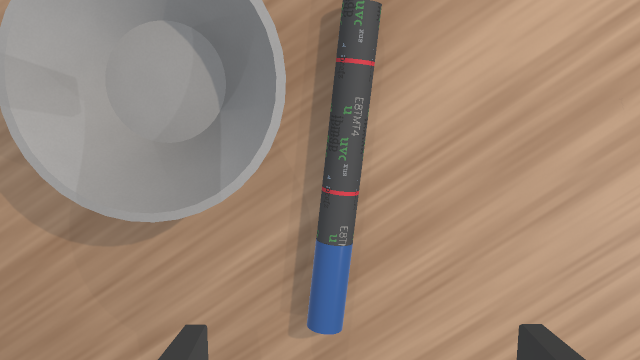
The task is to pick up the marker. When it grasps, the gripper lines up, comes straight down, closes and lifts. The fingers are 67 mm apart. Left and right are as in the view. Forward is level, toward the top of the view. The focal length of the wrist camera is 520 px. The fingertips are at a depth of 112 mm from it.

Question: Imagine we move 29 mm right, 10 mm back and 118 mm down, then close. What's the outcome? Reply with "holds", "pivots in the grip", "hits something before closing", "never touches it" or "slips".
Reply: hits something before closing

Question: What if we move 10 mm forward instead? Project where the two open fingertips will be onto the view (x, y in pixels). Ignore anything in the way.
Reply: (206, 297) and (520, 297)

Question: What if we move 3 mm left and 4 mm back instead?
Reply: (194, 358) and (502, 357)

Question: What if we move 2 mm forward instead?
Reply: (207, 334) and (518, 333)

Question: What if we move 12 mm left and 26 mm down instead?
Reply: (183, 297) and (436, 296)

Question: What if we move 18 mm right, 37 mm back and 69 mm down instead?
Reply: (302, 347) and (489, 346)
